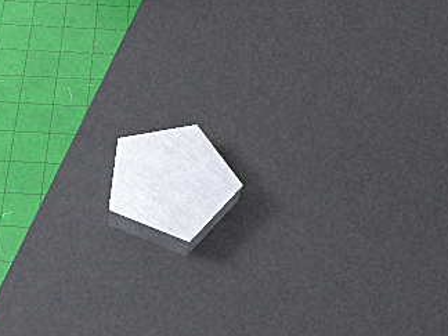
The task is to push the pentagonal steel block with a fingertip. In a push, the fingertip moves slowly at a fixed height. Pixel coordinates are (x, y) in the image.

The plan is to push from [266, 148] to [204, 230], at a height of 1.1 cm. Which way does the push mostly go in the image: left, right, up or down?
down

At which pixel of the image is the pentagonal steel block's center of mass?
[169, 186]

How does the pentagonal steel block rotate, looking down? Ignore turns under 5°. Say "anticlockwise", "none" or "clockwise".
clockwise
